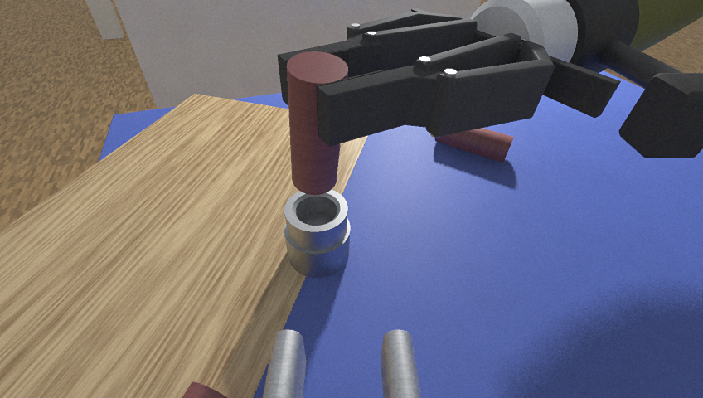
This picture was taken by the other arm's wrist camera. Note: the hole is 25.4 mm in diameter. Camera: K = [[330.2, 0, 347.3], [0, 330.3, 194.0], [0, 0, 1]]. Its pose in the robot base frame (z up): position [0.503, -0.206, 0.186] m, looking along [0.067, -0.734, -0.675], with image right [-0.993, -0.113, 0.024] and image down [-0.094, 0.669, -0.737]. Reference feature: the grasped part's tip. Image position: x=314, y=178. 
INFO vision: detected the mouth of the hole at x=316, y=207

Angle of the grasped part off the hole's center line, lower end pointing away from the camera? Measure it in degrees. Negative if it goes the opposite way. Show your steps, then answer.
If it were straight, the grasped part would be seen about 50° from end-on
It's seen about 43° from end-on
Its top leans 50 - 43 = 7° toward the camera, so its lower end points away from the camera
Final answer: 7

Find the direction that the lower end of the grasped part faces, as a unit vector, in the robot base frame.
[0.09, -0.11, -0.99]

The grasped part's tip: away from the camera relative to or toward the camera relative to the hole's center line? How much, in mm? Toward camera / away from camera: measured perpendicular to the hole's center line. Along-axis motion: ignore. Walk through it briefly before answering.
Lower end at x=314, y=178, hole at x=316, y=207
Gap along the axis ≈ 23.7 mm
Pushed straight in, it lands at x=316, y=208
Its miss has a component of 0.1 px toward the camera
Scale that way ≈ 1.16 px/mm
Offset = 0.1 / 1.16 = 0.1 mm
Final answer: toward, 0.1 mm

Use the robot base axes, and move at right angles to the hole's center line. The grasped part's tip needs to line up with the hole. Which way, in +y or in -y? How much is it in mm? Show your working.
Move right ≈ 0.1 mm, along [-0.98, -0.22, 0.00]
Move away from the camera ≈ 0.1 mm, along [0.22, -0.98, 0.00]
y: 0.1 × -0.22 + 0.1 × -0.98 = -0.1 mm
Final answer: -y, 0.1 mm

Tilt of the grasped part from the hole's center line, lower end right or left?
left

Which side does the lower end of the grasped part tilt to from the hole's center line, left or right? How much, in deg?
left, 3°

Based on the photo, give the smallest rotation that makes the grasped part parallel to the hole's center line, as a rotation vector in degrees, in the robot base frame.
[7, 5, 0]

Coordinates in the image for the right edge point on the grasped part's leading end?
x=336, y=177

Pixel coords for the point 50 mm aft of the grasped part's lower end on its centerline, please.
x=316, y=101

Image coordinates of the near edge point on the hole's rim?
x=317, y=223

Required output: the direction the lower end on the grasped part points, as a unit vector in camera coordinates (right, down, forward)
[-0.10, 0.64, 0.76]

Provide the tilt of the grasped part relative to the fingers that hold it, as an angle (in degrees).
90°
